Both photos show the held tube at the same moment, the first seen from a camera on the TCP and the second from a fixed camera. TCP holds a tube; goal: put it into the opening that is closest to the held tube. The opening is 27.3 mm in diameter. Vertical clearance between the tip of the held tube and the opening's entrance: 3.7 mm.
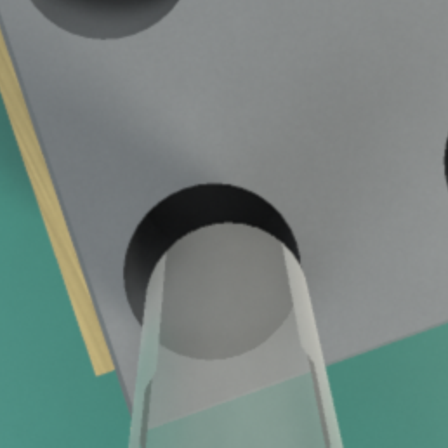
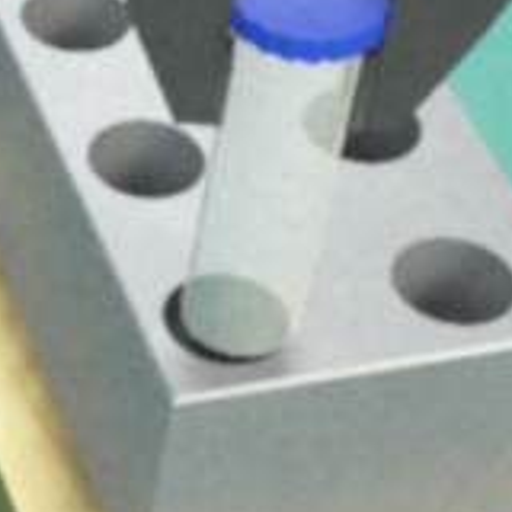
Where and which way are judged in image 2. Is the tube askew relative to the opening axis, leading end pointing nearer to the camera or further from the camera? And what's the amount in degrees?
0 degrees

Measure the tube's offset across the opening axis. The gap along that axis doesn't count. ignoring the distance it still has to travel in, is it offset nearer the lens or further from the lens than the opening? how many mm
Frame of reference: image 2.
nearer the lens, 2.5 mm

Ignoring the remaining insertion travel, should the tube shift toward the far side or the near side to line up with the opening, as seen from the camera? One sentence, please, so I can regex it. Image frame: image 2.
It should shift toward the far side.

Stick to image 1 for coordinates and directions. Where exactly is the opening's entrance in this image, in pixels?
[212, 271]

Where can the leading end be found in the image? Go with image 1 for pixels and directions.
[227, 301]

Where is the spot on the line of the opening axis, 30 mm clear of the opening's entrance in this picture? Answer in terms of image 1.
[214, 376]

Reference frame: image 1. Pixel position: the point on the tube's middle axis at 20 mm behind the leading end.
[230, 373]

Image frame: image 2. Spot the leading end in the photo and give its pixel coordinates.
[239, 317]

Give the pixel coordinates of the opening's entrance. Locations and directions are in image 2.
[225, 318]

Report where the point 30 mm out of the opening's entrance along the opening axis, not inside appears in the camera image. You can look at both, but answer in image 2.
[246, 218]

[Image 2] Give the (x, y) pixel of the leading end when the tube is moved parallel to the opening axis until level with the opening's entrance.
[236, 329]

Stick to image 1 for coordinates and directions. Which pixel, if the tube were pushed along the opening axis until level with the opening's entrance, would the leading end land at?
[226, 290]

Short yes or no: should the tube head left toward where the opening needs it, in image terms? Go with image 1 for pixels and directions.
Yes

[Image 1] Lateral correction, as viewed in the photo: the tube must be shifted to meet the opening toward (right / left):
Left
